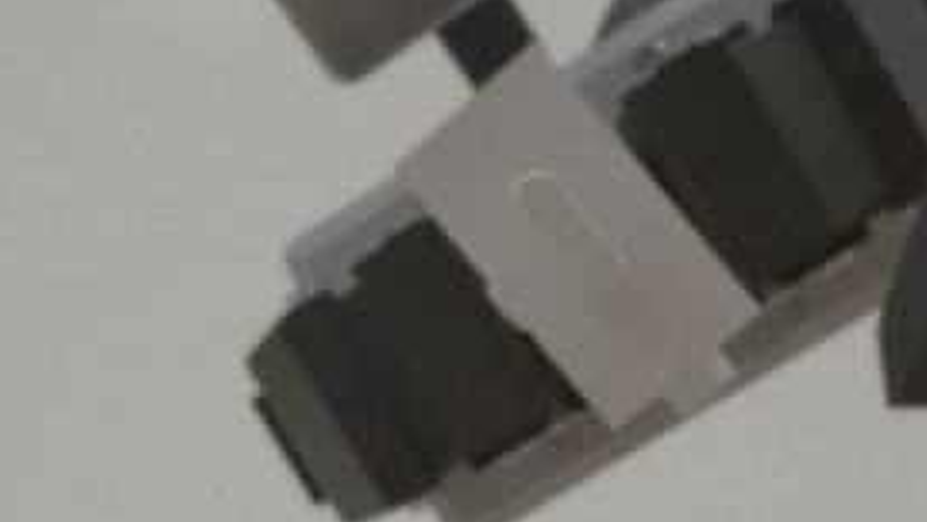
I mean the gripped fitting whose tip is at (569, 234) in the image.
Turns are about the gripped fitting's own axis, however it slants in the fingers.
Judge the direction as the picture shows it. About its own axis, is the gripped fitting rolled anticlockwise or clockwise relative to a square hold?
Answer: Anticlockwise
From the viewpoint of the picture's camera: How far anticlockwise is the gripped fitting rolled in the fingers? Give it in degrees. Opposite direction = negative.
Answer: 9
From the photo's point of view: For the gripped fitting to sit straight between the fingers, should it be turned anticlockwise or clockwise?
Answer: Clockwise
